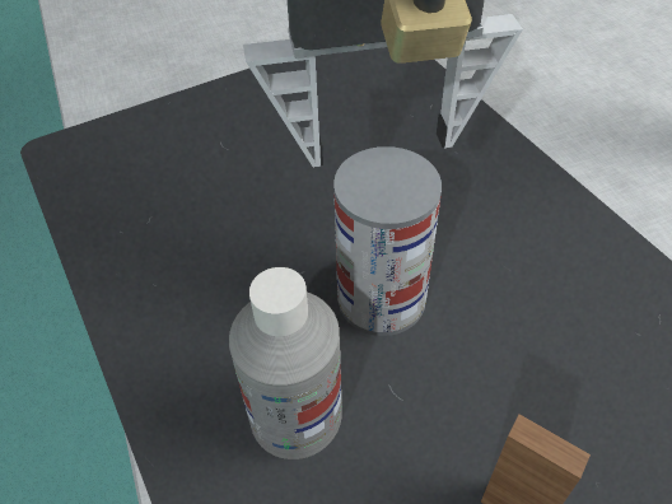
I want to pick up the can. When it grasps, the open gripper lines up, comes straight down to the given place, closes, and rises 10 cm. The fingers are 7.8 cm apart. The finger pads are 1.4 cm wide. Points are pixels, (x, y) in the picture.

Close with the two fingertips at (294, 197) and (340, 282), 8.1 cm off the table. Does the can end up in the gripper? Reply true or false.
false
